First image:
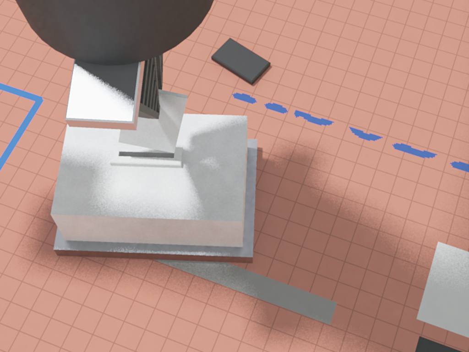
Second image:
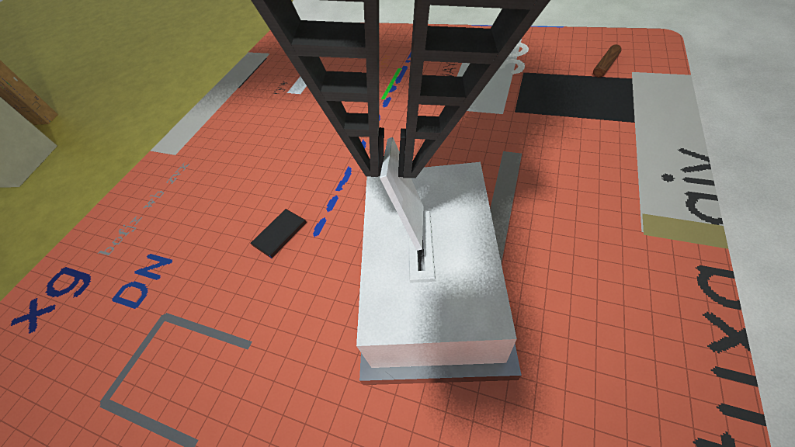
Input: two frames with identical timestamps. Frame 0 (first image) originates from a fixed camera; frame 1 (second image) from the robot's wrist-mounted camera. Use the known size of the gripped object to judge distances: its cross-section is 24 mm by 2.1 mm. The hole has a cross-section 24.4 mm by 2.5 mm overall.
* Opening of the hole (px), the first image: (146, 154)
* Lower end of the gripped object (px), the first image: (146, 146)
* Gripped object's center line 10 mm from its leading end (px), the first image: (149, 129)
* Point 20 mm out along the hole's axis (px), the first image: (140, 130)
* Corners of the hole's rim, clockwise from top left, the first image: (119, 151), (174, 153), (173, 157), (118, 156)
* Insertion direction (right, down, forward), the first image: [0.02, 0.47, 0.88]
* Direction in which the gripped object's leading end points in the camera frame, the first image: [-0.23, 0.66, 0.72]
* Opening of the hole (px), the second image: (420, 242)
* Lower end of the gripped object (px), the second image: (420, 227)
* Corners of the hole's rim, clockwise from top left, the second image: (415, 218), (421, 217), (424, 270), (418, 270)
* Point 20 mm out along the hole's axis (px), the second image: (415, 210)
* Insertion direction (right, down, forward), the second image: [0.13, 0.58, 0.80]
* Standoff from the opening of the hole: 8.4 mm
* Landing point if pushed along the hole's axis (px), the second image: (421, 239)
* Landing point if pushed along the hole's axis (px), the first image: (149, 156)

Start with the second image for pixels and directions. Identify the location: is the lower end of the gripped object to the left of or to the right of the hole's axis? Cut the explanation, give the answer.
Right

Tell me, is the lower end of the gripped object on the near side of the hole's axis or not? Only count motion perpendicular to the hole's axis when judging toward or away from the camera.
No

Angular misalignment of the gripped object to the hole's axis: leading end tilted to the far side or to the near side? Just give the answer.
Near side

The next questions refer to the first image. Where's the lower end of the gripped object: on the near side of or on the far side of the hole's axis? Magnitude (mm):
1.1 mm to the near side

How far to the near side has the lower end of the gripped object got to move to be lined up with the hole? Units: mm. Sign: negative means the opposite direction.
-1.1

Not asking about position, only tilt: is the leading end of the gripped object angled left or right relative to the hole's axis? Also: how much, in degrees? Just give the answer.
17° left

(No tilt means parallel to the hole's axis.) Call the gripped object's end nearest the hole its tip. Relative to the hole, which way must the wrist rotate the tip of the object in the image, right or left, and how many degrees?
Right, 17 degrees
